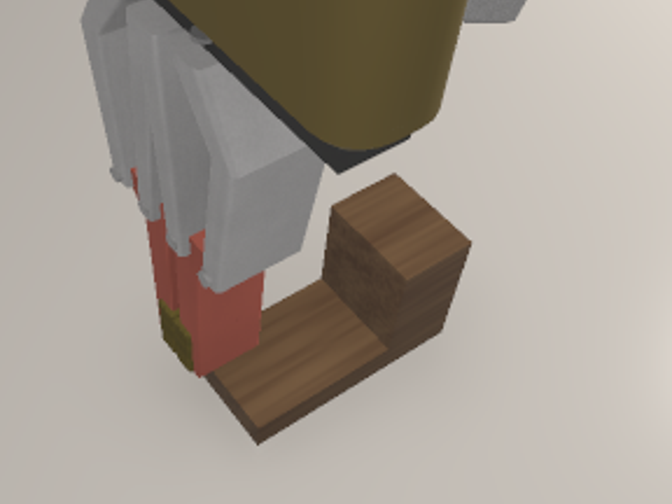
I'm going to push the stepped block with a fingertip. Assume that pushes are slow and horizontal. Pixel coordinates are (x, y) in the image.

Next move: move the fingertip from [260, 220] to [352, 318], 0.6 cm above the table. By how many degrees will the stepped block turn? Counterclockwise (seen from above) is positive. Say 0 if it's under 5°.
0
